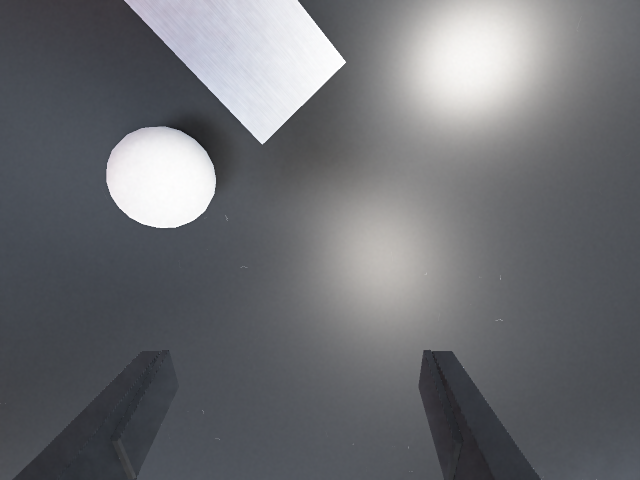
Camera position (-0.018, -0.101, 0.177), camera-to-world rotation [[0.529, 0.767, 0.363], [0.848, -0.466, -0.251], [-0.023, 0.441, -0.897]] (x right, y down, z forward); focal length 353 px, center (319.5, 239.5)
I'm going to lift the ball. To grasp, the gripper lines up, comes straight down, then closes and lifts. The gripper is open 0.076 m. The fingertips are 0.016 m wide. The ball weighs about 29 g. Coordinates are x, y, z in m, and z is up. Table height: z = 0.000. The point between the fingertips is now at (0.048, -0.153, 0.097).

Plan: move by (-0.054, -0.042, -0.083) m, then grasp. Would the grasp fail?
No

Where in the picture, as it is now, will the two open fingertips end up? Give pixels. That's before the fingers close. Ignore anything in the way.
(103, 202) and (255, 200)

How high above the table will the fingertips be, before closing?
0.014 m
